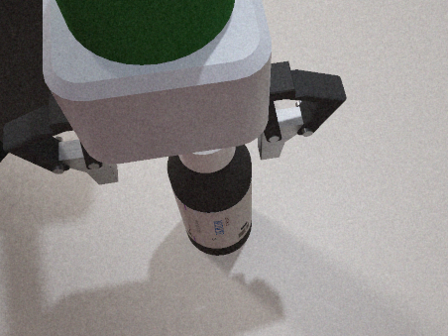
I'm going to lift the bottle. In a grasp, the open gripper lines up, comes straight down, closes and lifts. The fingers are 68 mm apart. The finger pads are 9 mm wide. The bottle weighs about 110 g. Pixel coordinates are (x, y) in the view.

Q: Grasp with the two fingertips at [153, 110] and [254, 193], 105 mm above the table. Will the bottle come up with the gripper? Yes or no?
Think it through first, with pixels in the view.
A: Way in: clear.
The fingers overlap it by 18 mm from their tips.
Width at the pads: 27 mm
Once gripped, the pads press on it head-on.
Weight: about 110 g
Center of mass: [213, 190], 3 mm horizontally from the middle of where it's gripped
The pads can hold that.
Answer: Yes
